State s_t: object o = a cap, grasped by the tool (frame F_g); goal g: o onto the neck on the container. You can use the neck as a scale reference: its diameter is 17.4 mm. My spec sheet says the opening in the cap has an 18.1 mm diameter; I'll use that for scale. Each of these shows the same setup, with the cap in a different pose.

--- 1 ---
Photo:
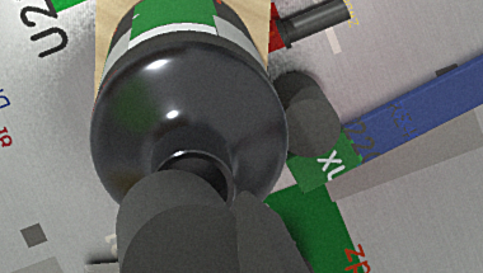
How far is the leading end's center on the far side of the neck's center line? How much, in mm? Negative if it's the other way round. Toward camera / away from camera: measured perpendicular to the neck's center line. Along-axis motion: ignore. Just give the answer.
+1.1
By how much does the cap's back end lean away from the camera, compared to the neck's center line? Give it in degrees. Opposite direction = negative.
-15
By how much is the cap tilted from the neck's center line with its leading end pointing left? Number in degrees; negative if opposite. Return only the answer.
+6
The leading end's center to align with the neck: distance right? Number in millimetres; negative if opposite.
+4.4
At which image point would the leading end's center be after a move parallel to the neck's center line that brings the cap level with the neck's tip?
(171, 196)

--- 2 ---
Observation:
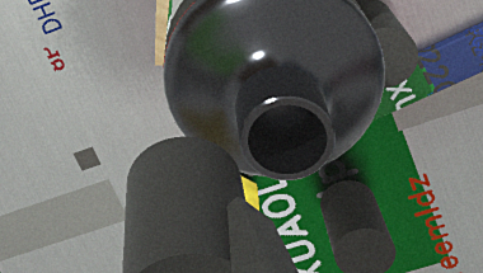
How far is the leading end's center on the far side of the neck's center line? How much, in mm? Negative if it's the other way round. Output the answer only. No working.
+6.3
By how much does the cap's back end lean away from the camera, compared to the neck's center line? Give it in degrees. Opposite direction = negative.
+4
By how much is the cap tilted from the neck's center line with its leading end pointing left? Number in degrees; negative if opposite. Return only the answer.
+3
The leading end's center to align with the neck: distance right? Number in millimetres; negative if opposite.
+19.6
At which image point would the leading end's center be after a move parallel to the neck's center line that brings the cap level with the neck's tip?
(184, 177)

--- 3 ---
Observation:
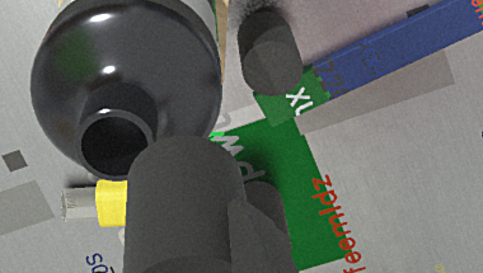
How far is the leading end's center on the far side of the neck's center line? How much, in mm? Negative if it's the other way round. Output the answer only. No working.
-5.1
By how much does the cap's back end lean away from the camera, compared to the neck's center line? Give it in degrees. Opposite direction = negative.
+4
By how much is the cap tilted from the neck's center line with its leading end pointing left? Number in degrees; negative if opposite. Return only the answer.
+4
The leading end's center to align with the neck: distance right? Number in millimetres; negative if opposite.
-14.5
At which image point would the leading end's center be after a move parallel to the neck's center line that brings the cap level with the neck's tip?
(185, 133)

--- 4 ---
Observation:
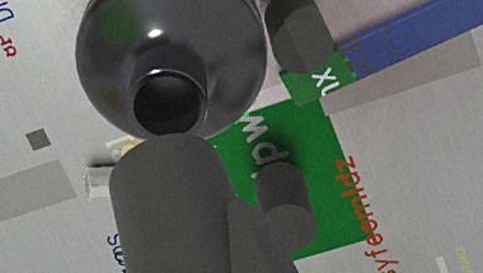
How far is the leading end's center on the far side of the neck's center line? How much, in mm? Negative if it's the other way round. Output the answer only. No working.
+1.9
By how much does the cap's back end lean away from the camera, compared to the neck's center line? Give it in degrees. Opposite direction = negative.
+12
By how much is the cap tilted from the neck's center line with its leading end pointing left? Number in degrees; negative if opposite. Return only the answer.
+16
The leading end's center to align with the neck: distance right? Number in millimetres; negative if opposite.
-0.7
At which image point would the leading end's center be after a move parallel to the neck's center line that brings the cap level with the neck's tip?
(169, 115)

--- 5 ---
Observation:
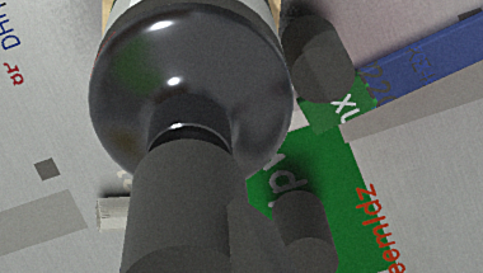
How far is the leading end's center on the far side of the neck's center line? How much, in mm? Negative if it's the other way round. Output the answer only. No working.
0.0
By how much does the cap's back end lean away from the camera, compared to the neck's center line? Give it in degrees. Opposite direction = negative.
0
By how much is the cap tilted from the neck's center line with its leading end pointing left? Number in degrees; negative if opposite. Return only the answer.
0
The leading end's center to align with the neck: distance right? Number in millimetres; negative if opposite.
0.0
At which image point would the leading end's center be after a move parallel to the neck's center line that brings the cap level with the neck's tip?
(189, 163)

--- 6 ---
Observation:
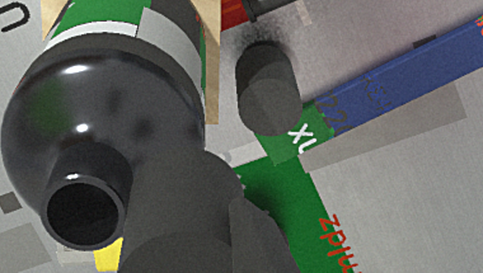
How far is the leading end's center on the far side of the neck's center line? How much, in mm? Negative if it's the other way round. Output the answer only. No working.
-9.5
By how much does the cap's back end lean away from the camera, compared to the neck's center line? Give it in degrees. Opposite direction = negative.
-6
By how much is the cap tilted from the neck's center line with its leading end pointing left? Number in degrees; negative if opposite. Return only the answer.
0
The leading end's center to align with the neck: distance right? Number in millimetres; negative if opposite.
-19.2
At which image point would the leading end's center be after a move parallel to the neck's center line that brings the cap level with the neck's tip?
(187, 190)

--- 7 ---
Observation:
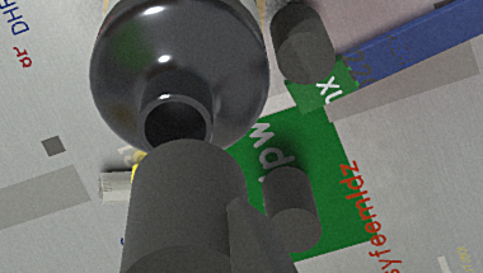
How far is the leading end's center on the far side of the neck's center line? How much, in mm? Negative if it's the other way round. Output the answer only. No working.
-5.3
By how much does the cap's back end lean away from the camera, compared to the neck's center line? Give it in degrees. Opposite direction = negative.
-1
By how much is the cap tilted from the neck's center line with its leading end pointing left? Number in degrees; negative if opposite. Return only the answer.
+1
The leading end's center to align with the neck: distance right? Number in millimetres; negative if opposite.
-3.3
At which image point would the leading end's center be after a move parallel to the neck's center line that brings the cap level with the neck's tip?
(191, 109)

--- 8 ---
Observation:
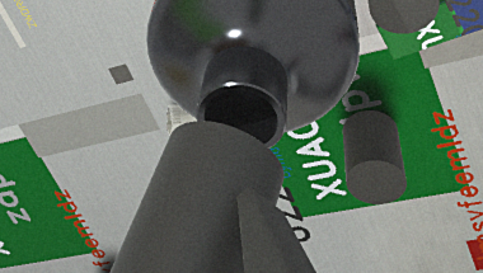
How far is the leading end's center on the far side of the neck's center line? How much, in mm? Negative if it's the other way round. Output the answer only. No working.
-1.1
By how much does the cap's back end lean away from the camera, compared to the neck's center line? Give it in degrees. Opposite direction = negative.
+16
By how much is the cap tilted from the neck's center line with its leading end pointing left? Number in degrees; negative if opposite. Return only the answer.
-10
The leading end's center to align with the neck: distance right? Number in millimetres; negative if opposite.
+1.8
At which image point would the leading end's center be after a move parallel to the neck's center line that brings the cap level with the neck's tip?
(232, 114)
